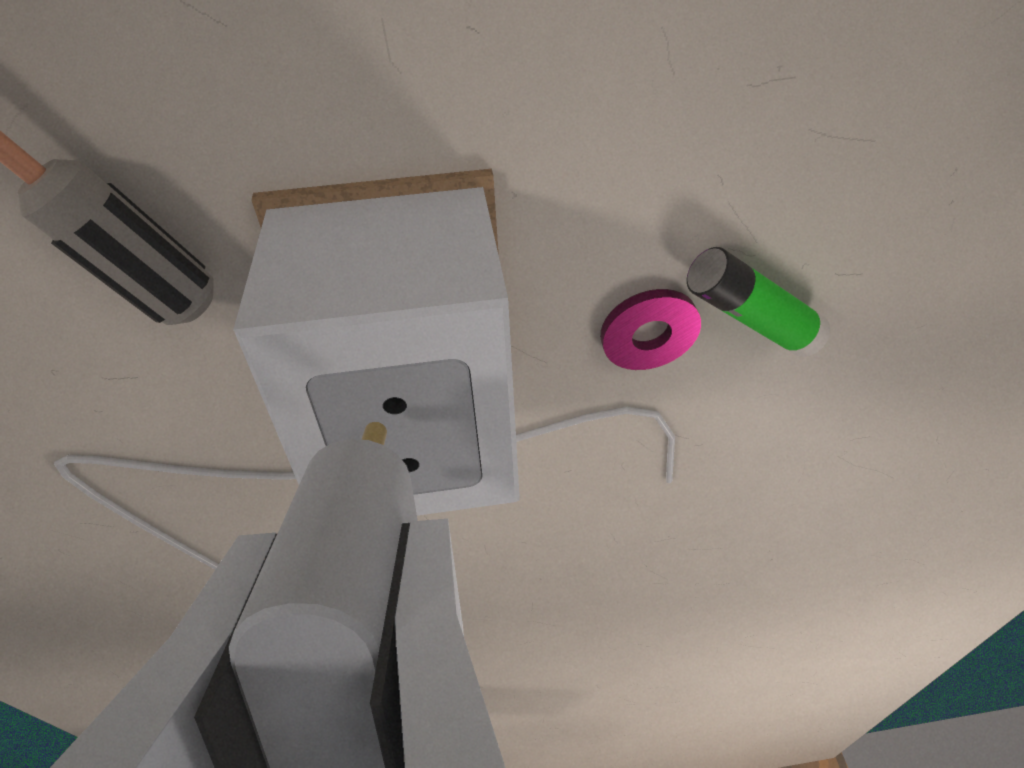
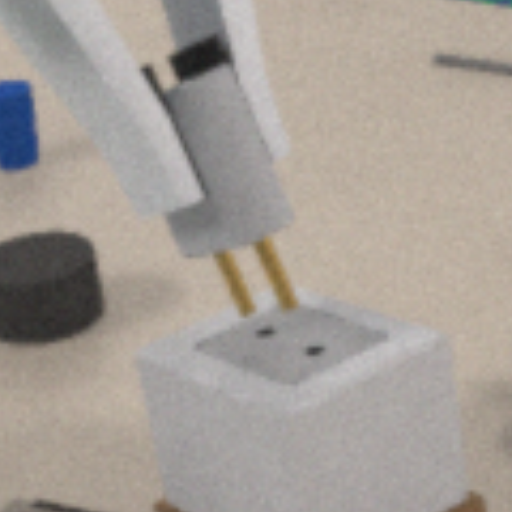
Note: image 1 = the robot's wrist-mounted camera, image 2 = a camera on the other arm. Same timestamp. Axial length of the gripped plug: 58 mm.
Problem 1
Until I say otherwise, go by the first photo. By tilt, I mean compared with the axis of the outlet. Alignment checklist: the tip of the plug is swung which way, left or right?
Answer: right
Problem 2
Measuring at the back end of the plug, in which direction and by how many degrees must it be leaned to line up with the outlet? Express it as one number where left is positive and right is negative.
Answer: -7°
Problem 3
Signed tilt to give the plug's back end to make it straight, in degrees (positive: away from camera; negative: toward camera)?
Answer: +17°
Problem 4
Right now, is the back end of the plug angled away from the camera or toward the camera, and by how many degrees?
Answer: Toward the camera, 17 degrees
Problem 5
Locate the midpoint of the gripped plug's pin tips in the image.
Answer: (383, 470)
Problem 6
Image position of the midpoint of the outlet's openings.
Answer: (401, 436)
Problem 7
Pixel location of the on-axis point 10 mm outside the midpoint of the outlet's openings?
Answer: (402, 472)
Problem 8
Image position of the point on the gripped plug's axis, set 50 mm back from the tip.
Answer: (333, 670)
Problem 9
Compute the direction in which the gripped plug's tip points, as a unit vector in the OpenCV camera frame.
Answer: [-0.04, -0.43, 0.90]
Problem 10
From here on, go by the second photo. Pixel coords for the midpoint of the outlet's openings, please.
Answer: (289, 341)
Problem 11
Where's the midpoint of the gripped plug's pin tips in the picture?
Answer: (269, 311)
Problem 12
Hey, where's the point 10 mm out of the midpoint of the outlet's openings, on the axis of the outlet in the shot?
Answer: (283, 304)
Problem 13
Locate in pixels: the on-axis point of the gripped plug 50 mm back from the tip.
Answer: (184, 119)
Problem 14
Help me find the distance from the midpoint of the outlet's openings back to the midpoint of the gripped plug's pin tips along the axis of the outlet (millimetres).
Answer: 9.5 mm
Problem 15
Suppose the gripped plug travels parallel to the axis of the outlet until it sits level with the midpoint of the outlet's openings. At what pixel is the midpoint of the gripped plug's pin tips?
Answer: (275, 346)
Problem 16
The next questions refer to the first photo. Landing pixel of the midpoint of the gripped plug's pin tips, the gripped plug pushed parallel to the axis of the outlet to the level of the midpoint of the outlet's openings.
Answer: (383, 436)
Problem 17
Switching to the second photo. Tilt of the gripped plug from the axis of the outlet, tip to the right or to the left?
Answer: right
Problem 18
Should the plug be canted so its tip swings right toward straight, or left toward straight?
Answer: Left
